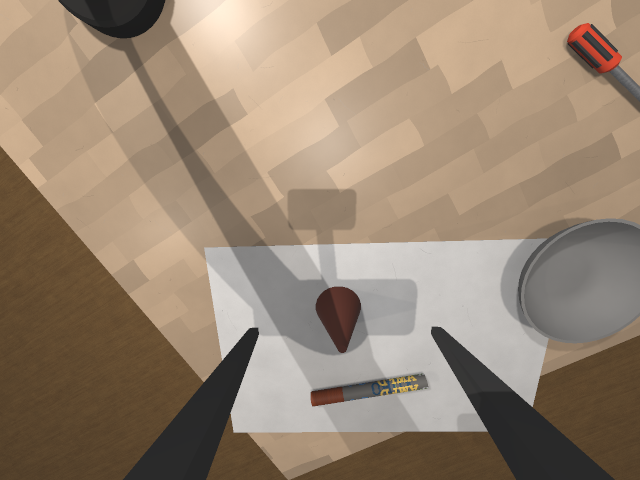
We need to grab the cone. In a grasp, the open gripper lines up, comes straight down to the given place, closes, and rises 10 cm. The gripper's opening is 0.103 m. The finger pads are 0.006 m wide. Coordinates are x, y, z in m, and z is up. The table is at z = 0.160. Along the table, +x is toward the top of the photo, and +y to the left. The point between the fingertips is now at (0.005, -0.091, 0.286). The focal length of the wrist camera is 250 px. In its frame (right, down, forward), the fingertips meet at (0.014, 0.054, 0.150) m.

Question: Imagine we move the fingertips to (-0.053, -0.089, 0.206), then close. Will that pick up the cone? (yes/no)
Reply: yes
